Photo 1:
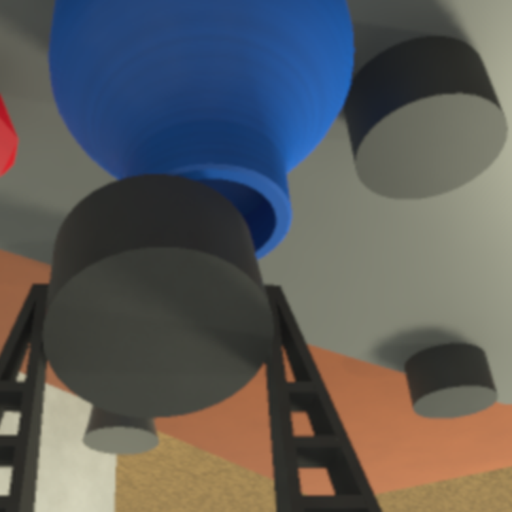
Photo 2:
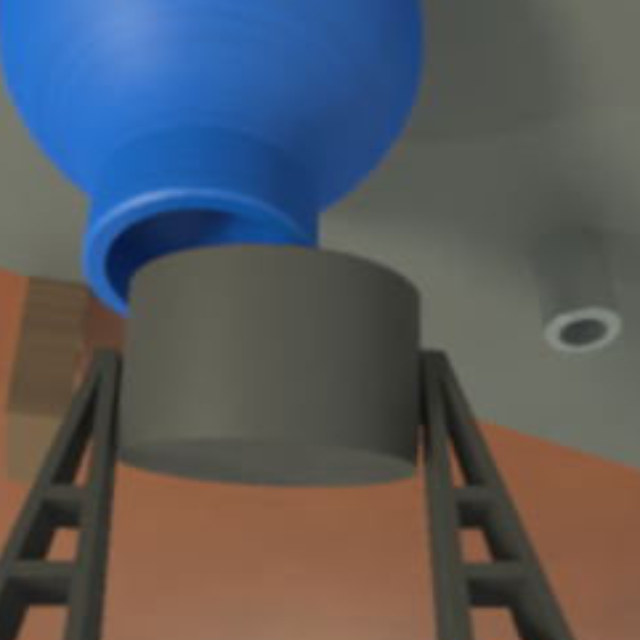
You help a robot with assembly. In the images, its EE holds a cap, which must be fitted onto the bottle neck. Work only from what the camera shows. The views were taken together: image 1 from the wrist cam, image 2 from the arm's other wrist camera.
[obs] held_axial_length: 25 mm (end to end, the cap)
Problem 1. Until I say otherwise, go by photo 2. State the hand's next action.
Tilt the cap's tail end 18 degrees towards the camera, pivoting on its leading end. Move the cap 0.011 m left and 0.004 m away from the camera. Then push it straight on.
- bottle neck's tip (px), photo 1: [206, 226]
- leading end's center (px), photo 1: [153, 262]
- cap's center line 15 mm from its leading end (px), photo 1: [156, 307]
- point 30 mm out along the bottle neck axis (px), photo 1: [212, 350]
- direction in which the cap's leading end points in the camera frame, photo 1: [-0.06, -0.64, 0.77]
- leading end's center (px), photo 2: [275, 298]
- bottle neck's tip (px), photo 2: [201, 274]
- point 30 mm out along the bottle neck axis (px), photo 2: [192, 447]
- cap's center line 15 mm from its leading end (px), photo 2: [270, 397]
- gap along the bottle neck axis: 0.007 m
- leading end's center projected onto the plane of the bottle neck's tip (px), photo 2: [275, 261]
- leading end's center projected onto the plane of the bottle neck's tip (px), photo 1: [153, 236]
